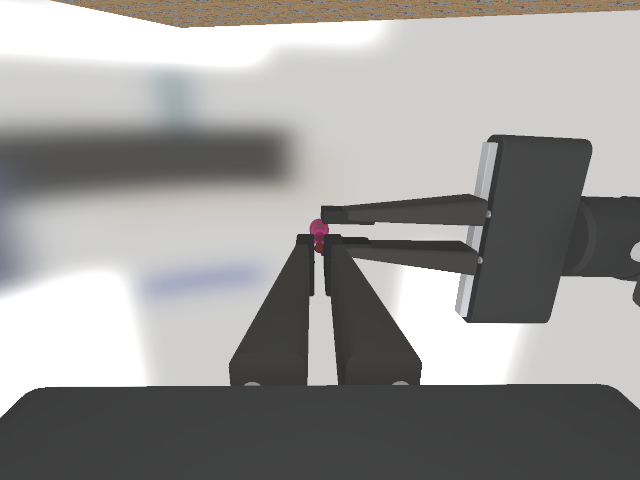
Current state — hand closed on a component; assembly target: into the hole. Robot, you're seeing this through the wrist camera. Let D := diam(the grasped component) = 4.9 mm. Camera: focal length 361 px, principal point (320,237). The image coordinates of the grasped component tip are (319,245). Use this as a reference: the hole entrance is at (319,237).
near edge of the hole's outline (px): (319,232)
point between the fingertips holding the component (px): (319,249)
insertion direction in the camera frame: [-0.02, -0.29, 0.96]
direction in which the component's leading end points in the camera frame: [0.00, 0.00, 1.00]
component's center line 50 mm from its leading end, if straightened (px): (321,275)
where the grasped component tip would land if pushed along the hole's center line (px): (319,243)

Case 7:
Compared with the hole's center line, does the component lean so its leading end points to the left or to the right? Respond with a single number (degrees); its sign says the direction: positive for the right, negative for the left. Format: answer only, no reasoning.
0

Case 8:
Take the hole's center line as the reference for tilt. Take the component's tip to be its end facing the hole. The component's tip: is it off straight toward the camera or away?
Away, by 16°.

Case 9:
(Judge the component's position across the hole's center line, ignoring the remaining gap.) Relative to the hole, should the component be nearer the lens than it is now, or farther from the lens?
Nearer

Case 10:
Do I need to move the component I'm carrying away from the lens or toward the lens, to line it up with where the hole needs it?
I need to move it toward the lens.
